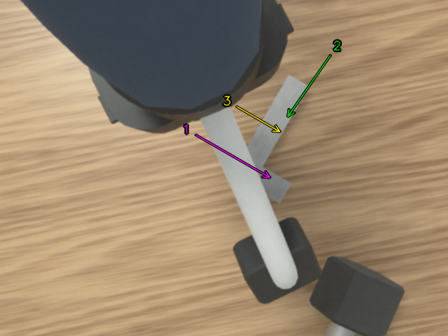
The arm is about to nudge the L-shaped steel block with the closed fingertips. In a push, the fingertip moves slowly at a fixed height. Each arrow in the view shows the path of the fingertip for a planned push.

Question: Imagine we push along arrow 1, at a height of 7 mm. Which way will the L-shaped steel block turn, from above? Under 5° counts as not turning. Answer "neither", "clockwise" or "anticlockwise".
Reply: anticlockwise

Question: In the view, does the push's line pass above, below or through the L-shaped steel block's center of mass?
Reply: Below it

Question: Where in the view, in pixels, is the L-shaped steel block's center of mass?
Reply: (269, 143)

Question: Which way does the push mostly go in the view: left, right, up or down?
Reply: right

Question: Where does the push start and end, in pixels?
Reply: From (195, 134) to (269, 177)
